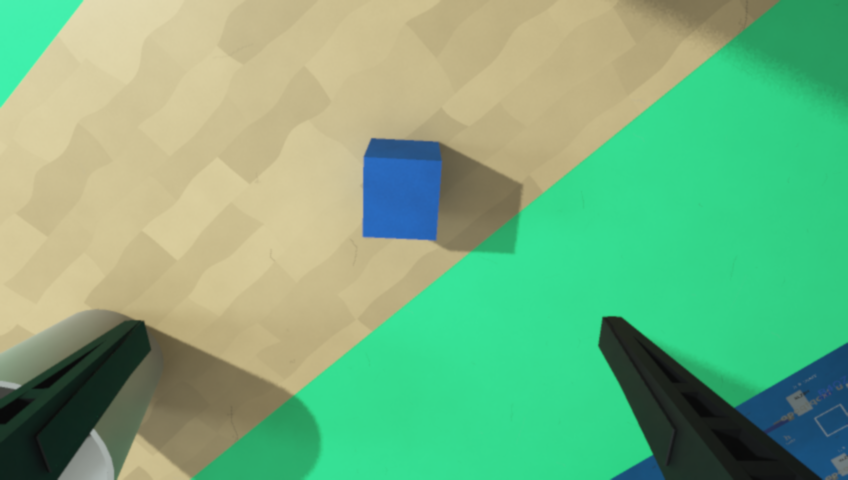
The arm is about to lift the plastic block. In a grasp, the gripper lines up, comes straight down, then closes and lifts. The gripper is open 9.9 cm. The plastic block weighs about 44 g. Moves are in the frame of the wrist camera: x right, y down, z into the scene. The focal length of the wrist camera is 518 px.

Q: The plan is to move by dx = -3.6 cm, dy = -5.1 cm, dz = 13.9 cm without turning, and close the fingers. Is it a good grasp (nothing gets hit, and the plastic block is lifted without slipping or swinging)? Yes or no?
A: No

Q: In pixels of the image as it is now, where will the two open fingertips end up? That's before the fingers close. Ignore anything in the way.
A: (226, 177) and (429, 176)

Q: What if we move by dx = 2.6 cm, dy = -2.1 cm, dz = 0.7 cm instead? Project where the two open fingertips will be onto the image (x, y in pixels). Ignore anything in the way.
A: (275, 239) and (702, 237)

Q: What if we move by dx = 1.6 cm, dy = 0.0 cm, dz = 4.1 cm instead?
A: (274, 309) and (605, 307)
